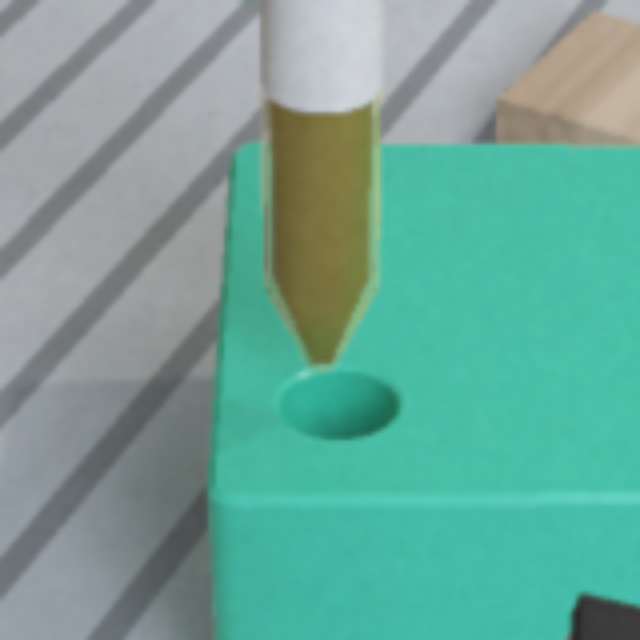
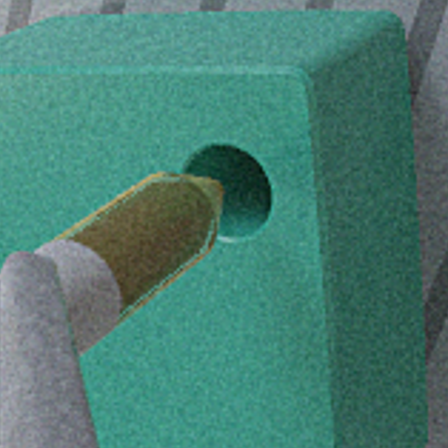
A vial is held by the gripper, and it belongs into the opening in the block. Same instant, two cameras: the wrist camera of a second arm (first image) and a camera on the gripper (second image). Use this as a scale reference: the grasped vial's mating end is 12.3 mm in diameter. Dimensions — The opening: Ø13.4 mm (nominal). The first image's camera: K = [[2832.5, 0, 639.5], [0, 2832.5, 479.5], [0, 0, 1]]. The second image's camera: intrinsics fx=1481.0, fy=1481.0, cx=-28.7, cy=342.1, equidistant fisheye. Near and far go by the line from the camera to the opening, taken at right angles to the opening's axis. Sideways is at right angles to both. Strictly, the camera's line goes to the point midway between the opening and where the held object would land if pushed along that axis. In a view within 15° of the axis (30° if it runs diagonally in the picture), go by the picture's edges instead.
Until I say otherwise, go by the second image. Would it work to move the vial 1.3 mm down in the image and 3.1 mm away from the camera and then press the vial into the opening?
Yes. It's already straight, so go ahead.

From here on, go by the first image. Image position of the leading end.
(321, 364)

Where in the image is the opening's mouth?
(338, 401)

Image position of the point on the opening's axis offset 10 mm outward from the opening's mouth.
(337, 329)

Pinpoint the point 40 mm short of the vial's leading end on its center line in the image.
(321, 40)

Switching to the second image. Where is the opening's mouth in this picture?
(226, 193)

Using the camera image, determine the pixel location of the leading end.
(213, 190)

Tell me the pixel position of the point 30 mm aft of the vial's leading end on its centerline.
(96, 274)

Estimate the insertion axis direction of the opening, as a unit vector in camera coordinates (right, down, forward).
[0.57, -0.39, 0.73]

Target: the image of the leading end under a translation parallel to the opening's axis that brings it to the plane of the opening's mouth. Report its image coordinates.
(236, 174)

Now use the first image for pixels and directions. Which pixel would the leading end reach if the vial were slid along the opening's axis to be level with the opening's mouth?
(322, 416)
